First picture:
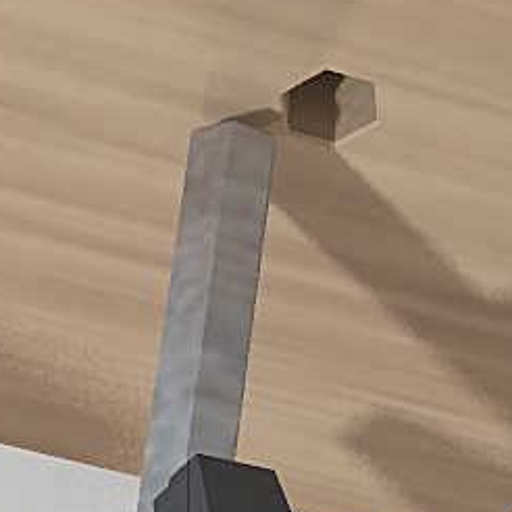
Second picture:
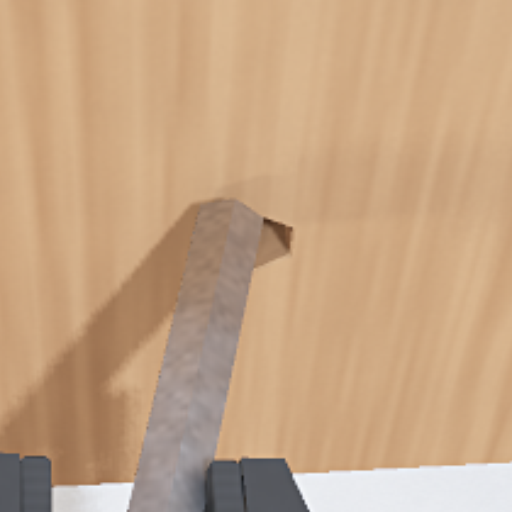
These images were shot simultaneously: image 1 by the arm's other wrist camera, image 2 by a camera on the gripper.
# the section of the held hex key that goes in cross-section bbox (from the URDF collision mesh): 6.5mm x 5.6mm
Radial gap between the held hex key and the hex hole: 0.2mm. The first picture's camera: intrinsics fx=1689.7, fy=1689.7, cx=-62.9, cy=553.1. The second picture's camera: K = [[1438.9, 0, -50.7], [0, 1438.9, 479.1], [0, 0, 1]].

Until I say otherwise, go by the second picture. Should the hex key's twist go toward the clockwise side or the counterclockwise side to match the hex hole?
counterclockwise

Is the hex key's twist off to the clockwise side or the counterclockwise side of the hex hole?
clockwise

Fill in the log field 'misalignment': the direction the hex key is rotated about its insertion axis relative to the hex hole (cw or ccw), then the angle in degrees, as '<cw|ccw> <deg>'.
cw 8

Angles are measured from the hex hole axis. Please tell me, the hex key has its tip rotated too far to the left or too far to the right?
Too far to the right.

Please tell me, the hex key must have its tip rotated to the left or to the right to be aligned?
To the left.

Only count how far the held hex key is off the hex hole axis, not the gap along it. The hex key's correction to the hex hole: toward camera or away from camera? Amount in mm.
Away from camera, 6.1 mm.

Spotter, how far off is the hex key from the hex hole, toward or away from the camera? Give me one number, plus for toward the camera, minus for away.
+6.1 mm

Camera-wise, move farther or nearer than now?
Farther

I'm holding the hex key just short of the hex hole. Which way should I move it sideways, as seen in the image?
Right.
